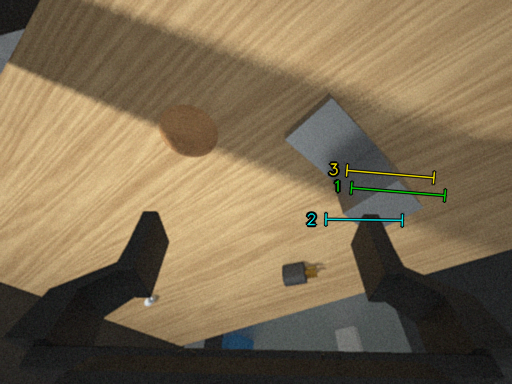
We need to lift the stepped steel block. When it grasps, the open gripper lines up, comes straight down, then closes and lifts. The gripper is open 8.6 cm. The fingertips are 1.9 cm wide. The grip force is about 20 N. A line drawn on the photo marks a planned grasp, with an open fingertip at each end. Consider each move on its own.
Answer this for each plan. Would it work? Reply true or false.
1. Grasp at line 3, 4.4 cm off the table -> false
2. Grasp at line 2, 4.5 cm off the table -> false
